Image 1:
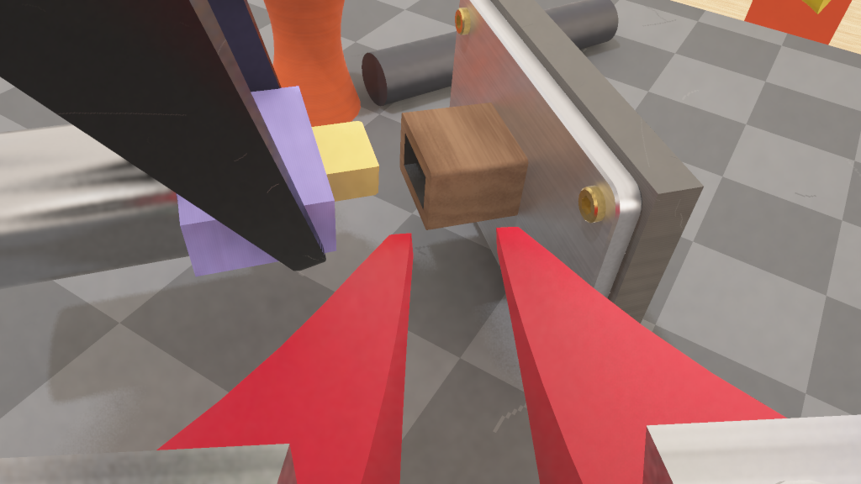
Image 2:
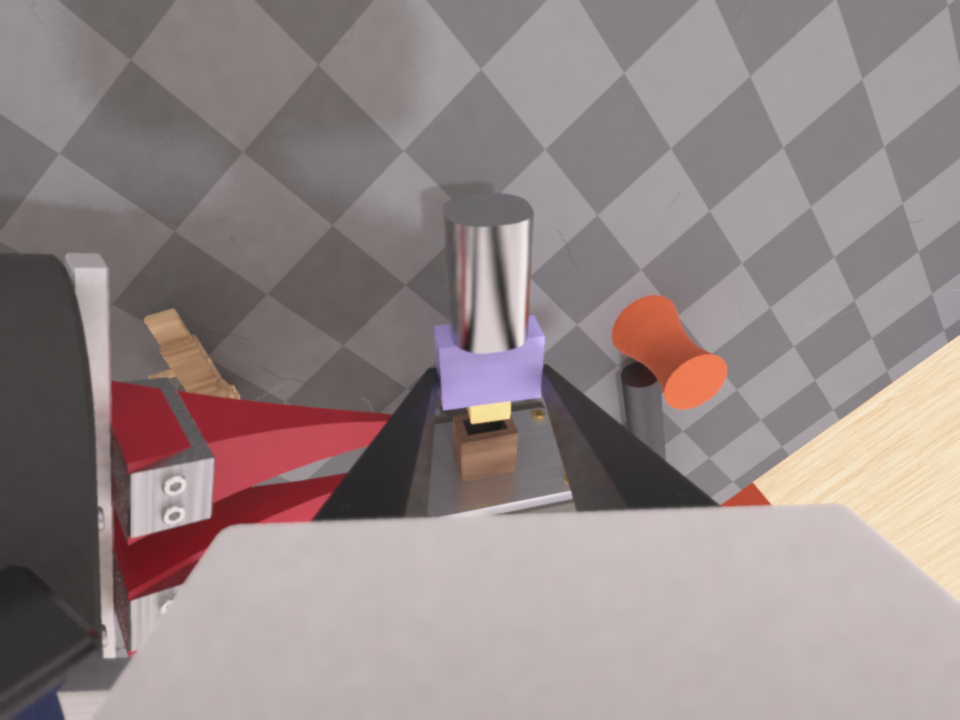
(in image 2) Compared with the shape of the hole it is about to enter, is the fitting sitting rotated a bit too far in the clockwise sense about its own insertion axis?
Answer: Yes
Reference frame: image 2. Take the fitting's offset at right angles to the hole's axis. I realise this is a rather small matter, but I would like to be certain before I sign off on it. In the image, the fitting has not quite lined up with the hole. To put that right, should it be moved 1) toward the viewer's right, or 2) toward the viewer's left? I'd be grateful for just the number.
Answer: 2
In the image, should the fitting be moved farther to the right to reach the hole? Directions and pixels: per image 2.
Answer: No
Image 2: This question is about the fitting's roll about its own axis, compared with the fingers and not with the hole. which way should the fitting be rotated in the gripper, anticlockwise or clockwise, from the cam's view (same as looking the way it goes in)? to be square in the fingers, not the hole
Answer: clockwise
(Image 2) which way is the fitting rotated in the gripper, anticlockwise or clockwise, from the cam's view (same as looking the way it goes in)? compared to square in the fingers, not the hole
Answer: anticlockwise
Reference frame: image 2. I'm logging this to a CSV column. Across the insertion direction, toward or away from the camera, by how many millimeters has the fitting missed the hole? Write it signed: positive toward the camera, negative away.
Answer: 4.9
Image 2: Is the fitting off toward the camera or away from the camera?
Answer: toward the camera
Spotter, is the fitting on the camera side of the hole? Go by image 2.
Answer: Yes
